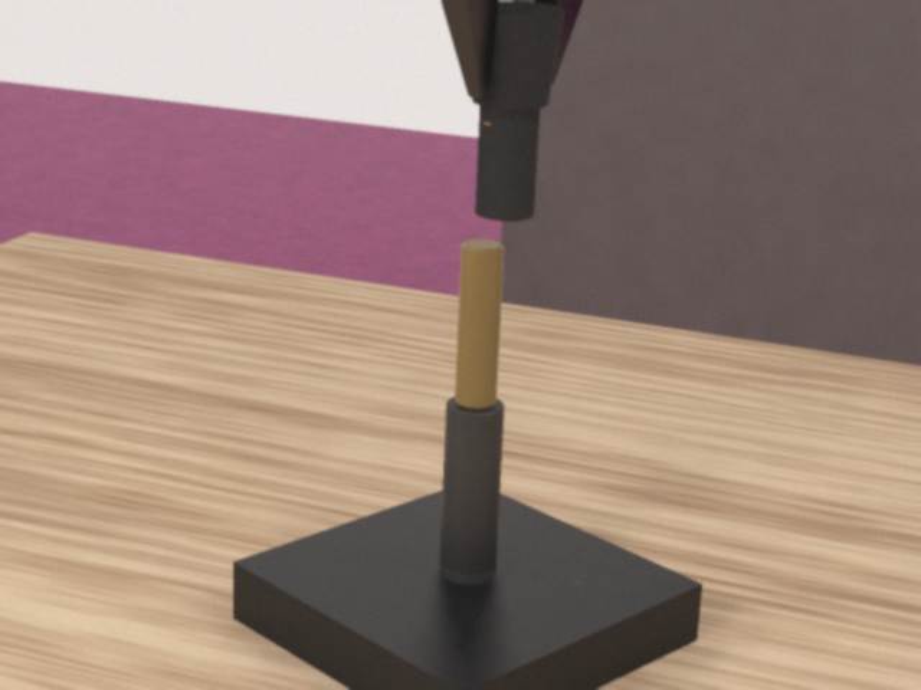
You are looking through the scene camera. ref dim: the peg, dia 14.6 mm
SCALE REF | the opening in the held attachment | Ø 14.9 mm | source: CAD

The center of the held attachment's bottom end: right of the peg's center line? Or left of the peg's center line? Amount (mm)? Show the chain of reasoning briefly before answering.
Lower end at (504, 213), peg at (482, 244)
Gap along the axis ≈ 11.2 mm
Pushed straight on, it lands at (502, 246)
Its miss has a component of 20.0 px right
Scale that way ≈ 2.97 px/mm
Offset = 20.0 / 2.97 = 6.7 mm
Answer: 6.7 mm right
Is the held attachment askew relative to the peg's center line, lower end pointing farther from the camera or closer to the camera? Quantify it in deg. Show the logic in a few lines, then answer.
If it were straight, the held attachment would be seen about 76° from end-on
It's seen about 76° from end-on
Its upper end leans 76 - 76 = 0°
Answer: 0°
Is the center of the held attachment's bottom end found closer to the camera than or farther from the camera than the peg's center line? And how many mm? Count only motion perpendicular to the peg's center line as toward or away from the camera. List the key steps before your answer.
Lower end at (504, 213), peg at (482, 244)
Gap along the axis ≈ 11.2 mm
Pushed straight on, it lands at (502, 246)
Its miss has a component of 1.4 px closer to the camera
Scale that way ≈ 0.79 px/mm
Offset = 1.4 / 0.79 = 1.8 mm
Answer: 1.8 mm closer
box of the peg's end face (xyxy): [464, 239, 501, 249]
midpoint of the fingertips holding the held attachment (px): (511, 91)
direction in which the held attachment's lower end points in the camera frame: [-0.04, 0.95, 0.32]
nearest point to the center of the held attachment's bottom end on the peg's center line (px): (484, 211)
